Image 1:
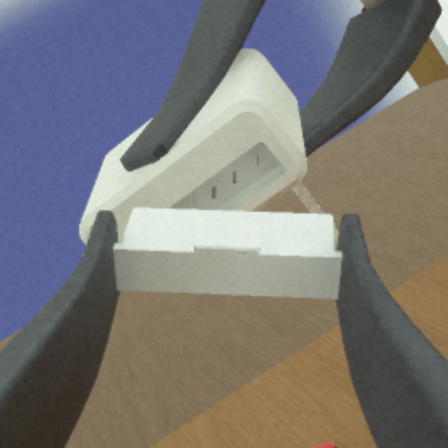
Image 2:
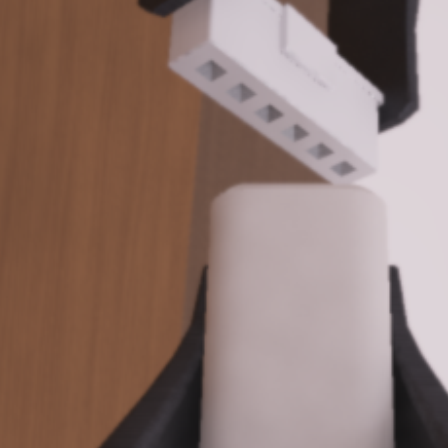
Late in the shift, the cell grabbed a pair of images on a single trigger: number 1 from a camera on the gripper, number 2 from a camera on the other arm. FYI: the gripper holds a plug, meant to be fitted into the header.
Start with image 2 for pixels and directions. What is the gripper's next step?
Tilt the plug's tail end 3° nearer to the camera, pivoting on its leading end. Roll it 39° anticlockwise, as seen from its tail end. Shift the plug 0.6 mm to the right and 8.3 mm further from the camera. Then push it straight in.

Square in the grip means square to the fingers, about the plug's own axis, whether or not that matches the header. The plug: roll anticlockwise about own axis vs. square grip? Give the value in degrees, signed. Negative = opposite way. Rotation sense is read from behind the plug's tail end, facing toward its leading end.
0
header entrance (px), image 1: (202, 207)
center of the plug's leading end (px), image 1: (231, 229)
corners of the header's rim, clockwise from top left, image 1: (122, 241), (261, 140), (287, 171), (149, 268)
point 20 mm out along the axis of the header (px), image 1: (197, 254)
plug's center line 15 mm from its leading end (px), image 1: (226, 271)
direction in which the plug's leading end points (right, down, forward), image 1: [0.07, -0.58, 0.81]
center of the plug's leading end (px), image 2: (282, 123)
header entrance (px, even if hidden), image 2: (284, 260)
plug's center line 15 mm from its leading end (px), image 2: (284, 44)
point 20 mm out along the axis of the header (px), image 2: (286, 145)
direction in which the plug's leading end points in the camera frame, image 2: [0.00, 0.92, -0.40]
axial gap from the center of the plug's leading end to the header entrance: 18.5 mm
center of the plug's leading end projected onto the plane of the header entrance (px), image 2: (280, 234)
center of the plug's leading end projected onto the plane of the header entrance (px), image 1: (233, 187)

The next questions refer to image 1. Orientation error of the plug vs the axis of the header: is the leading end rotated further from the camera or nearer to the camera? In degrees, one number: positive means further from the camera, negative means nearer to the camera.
-2

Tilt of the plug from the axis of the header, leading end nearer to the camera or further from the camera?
nearer
